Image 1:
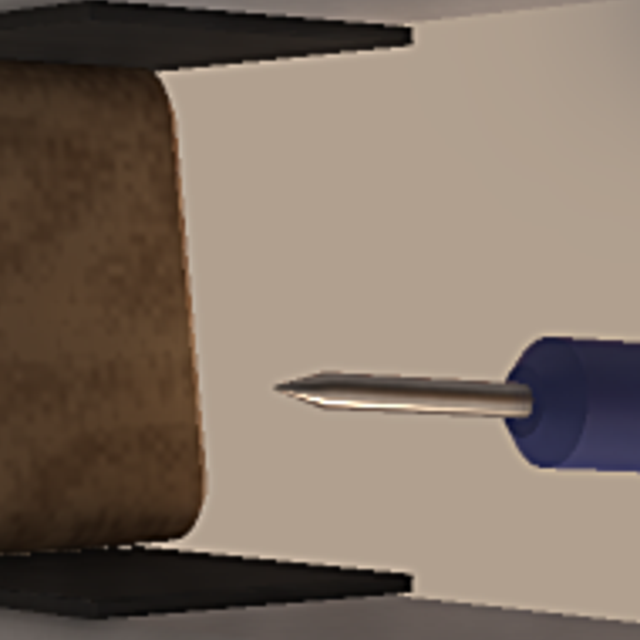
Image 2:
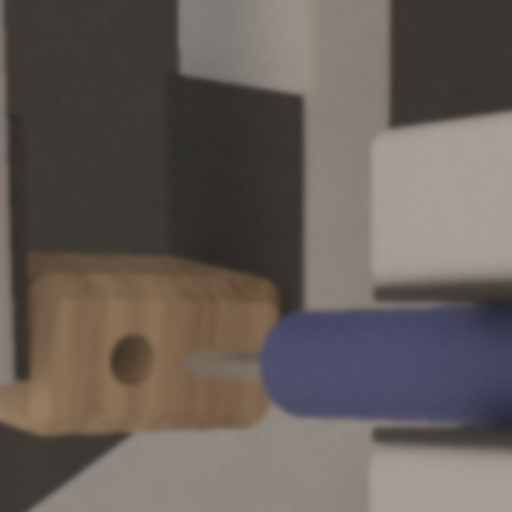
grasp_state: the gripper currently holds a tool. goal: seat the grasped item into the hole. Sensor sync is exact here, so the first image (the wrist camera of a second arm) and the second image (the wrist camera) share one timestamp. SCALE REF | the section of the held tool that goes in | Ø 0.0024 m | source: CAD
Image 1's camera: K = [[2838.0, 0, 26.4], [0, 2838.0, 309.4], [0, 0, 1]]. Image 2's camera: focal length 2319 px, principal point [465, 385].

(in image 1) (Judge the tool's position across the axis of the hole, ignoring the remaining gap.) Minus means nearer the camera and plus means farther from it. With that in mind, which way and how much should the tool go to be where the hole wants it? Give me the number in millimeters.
+1.4 mm
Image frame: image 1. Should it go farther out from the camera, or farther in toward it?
Farther out from the camera, 1.4 mm.
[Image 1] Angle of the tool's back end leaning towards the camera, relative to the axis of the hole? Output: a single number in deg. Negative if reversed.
10
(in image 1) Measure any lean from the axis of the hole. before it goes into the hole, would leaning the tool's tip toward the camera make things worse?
no
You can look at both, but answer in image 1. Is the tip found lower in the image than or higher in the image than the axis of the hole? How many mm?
lower, 1.2 mm
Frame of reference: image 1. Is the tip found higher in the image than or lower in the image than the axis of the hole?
lower
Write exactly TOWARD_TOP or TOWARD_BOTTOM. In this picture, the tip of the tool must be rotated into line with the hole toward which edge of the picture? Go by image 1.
TOWARD_BOTTOM
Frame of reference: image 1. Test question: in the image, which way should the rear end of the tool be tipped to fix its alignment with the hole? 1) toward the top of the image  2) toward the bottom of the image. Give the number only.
1
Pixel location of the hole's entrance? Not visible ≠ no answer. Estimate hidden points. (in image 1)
[139, 371]
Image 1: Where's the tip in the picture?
[276, 387]
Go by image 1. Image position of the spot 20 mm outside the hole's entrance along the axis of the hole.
[375, 367]
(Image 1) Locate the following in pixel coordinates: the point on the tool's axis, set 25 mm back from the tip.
[592, 404]
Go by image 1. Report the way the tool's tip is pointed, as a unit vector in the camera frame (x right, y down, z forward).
[-0.89, -0.06, -0.44]
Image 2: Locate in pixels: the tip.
[180, 364]
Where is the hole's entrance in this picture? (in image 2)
[132, 360]
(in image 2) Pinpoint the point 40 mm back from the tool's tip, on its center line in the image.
[437, 364]
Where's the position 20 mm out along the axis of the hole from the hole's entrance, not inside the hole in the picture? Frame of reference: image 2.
[255, 397]
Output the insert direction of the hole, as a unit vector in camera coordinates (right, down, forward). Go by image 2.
[-0.64, -0.17, 0.75]
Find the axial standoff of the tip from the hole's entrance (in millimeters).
10.0 mm
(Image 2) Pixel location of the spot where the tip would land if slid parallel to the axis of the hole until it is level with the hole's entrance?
[121, 346]
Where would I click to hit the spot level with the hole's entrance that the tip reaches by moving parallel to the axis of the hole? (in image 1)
[154, 390]
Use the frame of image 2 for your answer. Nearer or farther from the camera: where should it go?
farther
